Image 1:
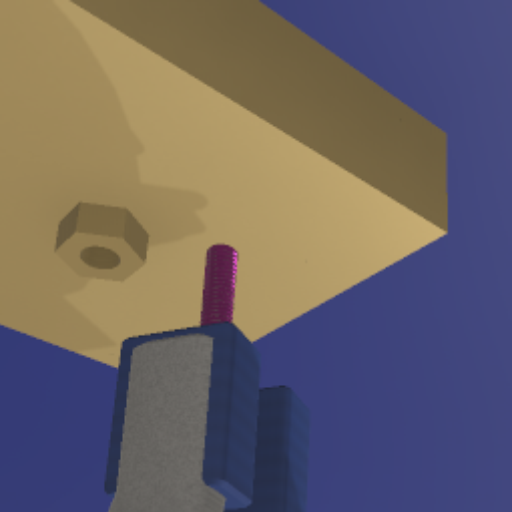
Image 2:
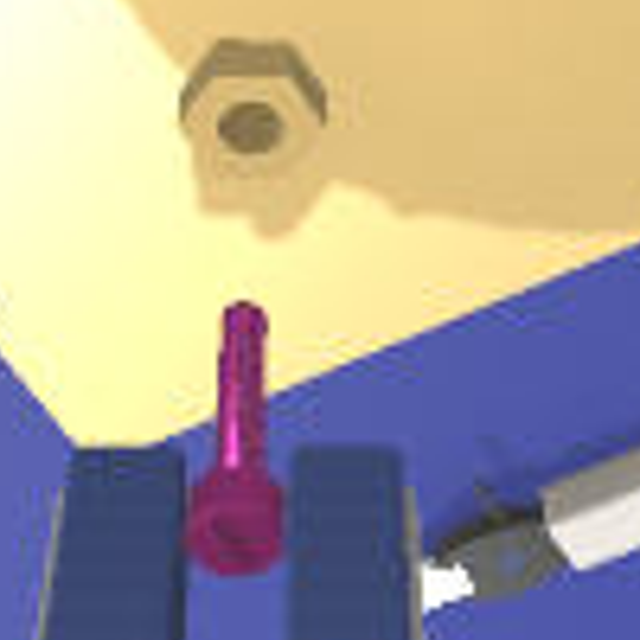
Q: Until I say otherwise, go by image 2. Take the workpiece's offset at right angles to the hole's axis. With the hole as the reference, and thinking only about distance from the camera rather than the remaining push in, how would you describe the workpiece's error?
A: Further from the camera than the target
